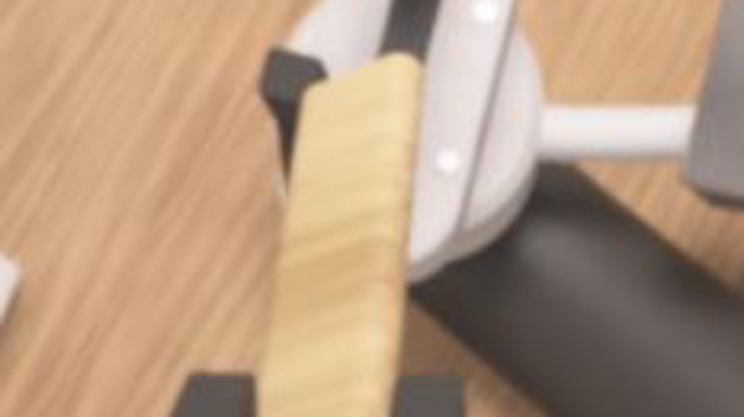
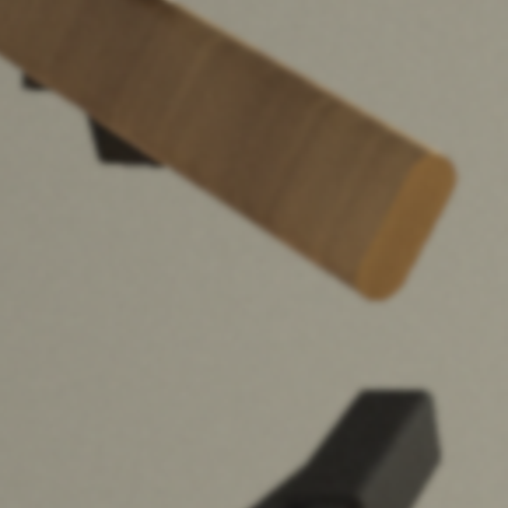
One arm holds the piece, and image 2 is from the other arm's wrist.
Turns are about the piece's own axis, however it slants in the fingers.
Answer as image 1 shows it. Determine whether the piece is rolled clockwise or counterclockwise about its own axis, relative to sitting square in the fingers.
counterclockwise
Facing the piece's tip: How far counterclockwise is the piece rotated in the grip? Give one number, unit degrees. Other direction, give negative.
-26
